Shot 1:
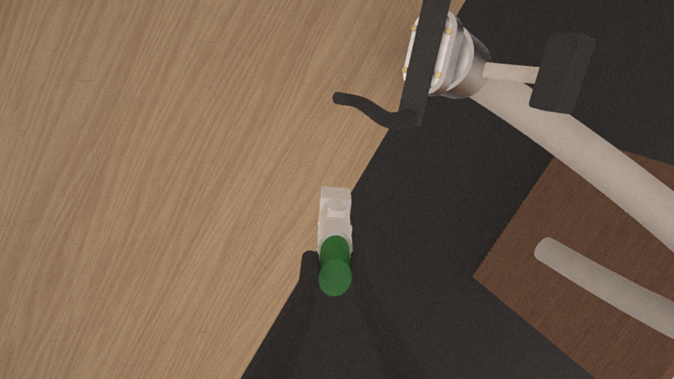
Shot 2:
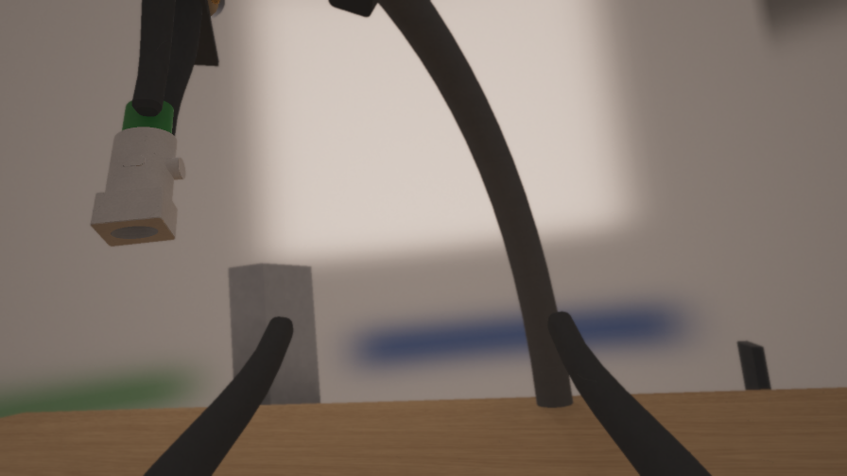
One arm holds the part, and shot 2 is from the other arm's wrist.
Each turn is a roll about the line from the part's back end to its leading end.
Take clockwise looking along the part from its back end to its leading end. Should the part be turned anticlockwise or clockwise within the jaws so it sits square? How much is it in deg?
Anticlockwise, 6 degrees

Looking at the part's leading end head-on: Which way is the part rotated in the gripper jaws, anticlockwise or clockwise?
Anticlockwise
